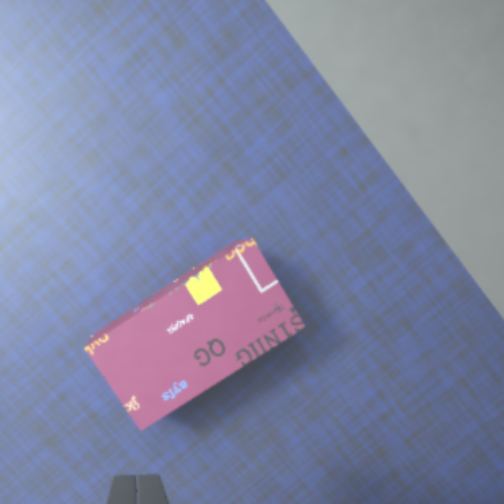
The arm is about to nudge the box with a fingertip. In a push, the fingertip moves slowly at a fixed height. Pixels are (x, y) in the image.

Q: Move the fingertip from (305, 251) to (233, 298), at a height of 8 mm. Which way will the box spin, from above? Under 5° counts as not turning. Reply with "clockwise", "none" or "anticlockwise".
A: none
